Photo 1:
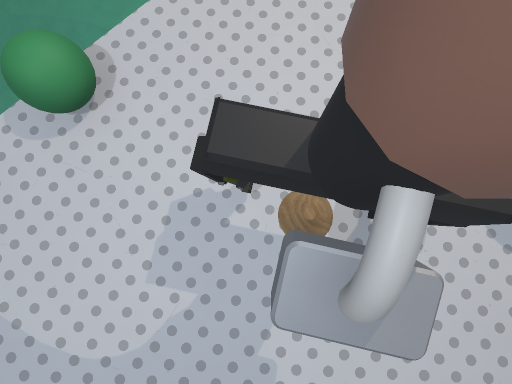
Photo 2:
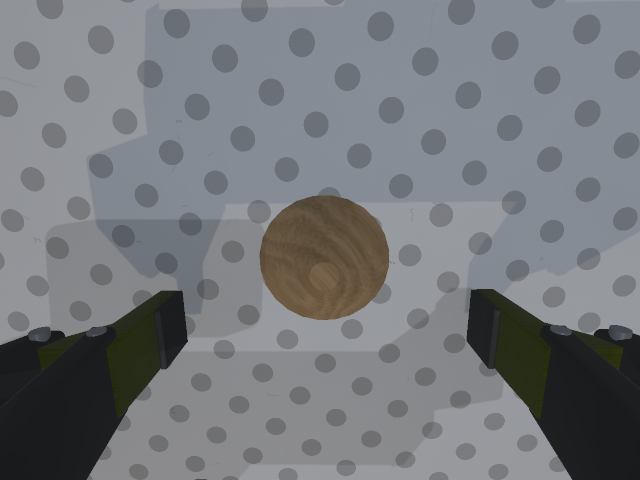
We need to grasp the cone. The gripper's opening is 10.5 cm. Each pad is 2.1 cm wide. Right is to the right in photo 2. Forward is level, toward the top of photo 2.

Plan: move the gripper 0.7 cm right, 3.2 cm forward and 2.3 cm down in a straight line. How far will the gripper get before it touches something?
About 1.9 cm
